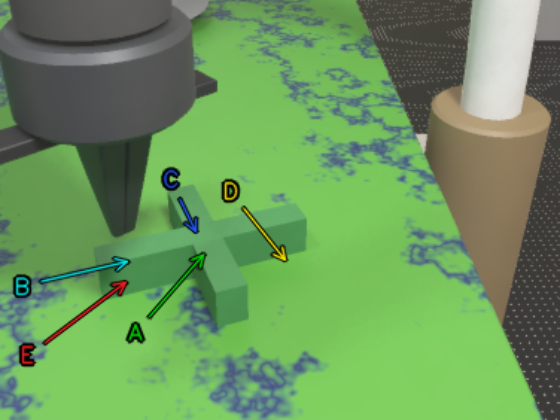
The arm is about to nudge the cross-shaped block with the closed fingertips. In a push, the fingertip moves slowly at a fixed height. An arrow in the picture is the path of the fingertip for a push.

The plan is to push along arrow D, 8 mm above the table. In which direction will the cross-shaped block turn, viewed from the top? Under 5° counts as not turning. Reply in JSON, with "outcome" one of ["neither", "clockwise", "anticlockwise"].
{"outcome": "clockwise"}
